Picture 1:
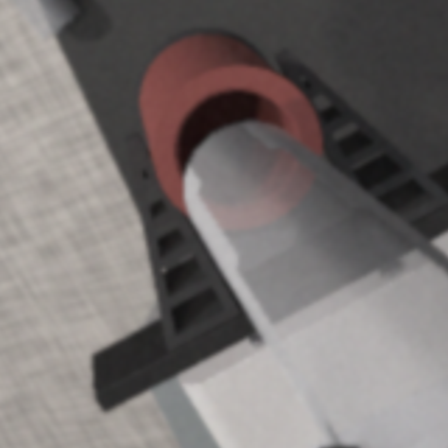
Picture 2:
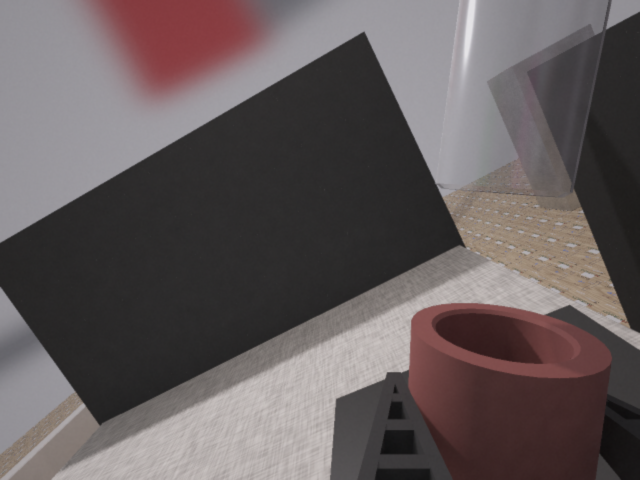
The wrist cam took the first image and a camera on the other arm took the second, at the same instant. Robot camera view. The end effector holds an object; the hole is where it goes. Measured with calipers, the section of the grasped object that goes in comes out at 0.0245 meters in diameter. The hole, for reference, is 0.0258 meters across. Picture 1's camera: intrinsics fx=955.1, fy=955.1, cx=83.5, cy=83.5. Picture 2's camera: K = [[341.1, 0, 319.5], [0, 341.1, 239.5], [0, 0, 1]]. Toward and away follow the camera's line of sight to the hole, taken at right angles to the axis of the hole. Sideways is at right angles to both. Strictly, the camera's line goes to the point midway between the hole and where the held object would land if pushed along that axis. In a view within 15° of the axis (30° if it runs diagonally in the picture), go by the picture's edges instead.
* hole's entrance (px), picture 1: (237,149)
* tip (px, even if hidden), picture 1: (248,185)
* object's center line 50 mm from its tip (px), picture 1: (337,285)
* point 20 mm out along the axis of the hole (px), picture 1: (252,173)
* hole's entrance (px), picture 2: (499,331)
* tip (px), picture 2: (498,192)
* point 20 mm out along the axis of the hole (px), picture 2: (507,237)
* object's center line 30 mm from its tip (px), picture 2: (524,31)
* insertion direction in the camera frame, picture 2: [0.00, 0.99, 0.15]
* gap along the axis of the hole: 29.1 mm
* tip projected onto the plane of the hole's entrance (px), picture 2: (487,328)
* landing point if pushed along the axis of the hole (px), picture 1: (226,148)

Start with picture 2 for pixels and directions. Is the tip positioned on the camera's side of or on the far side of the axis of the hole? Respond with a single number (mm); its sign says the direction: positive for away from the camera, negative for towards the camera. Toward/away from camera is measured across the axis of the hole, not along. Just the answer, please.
0.3

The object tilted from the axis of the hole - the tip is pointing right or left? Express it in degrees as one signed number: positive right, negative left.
-5

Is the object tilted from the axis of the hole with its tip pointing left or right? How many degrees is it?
left, 5°
